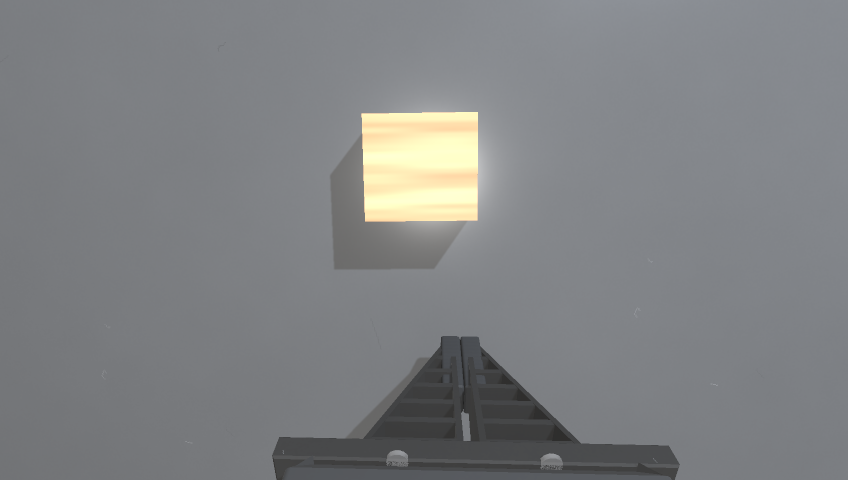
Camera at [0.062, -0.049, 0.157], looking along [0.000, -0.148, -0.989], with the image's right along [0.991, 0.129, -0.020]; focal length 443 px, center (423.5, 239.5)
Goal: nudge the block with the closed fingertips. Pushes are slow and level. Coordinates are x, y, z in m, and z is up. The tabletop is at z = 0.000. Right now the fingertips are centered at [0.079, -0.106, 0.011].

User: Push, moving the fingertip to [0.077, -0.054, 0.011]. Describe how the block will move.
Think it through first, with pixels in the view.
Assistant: The push goes from [459, 348] to [476, 198].
In the view, it goes mostly up.
The center of mass is at [421, 168].
The push's line passes right of the center of mass.
Pushing up, right of the center of mass, turns it counterclockwise.
Answer: It slides, and turns counterclockwise by about 20° (seen from above).

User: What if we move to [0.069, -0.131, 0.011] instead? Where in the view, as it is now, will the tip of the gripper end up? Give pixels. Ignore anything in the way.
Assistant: [422, 409]

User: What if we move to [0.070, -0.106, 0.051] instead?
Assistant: [433, 405]

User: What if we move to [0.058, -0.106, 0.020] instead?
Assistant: [396, 350]

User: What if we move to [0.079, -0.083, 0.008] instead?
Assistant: [468, 279]
